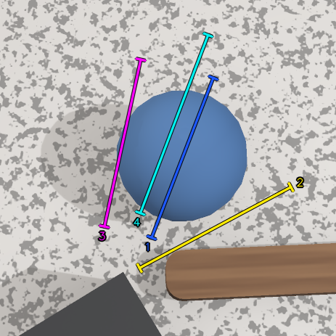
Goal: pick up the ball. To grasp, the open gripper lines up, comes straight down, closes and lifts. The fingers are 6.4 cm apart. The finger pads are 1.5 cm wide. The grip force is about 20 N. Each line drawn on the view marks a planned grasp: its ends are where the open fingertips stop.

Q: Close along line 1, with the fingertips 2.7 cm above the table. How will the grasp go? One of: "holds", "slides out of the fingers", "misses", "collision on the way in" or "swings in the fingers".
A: holds
